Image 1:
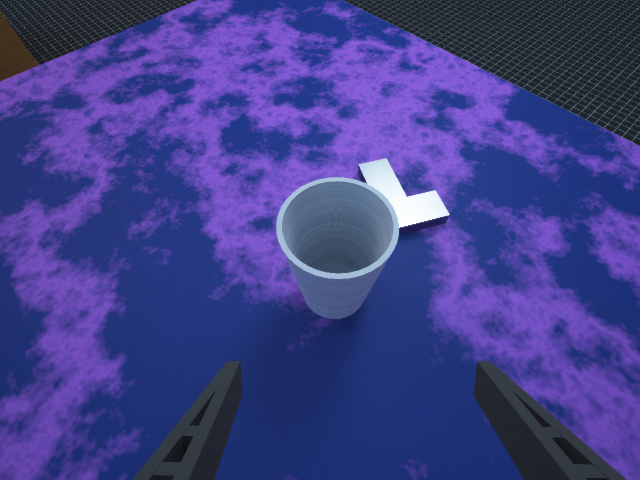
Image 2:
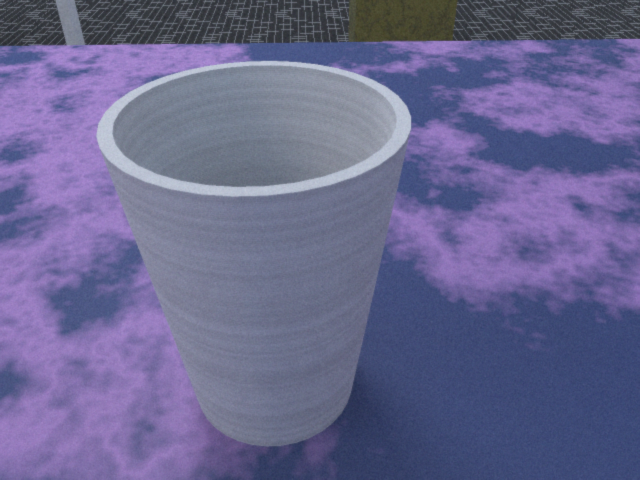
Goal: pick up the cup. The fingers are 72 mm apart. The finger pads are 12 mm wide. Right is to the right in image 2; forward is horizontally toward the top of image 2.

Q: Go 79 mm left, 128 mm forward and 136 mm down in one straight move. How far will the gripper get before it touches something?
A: About 97 mm
